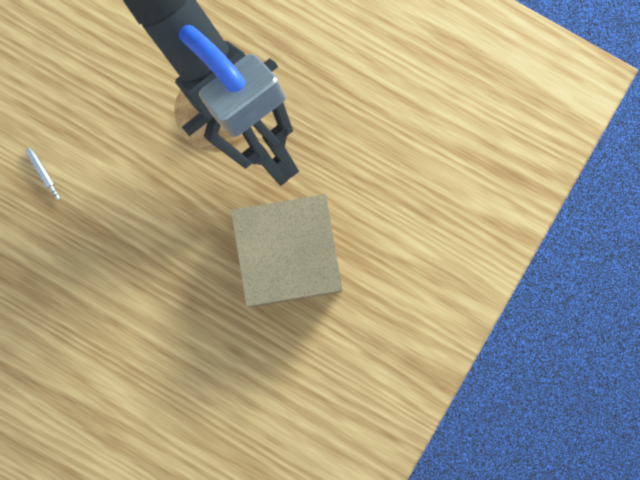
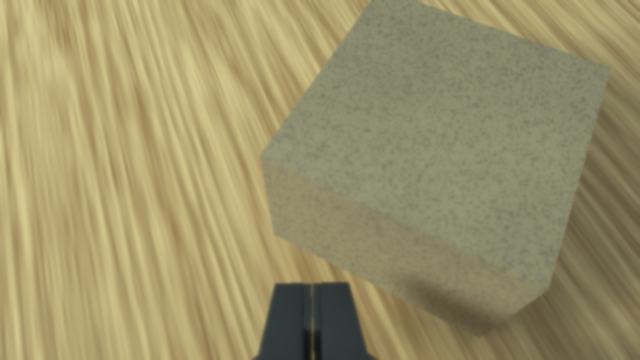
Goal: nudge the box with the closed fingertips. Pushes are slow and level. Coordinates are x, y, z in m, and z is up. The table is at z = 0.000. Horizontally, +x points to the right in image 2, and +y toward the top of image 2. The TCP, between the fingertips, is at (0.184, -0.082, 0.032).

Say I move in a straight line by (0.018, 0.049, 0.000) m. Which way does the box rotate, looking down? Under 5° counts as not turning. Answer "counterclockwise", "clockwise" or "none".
clockwise

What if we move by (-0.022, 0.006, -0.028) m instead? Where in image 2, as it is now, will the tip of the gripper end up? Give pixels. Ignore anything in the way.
(249, 309)

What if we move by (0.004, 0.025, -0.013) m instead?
(324, 241)

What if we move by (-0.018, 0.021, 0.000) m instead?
(255, 234)
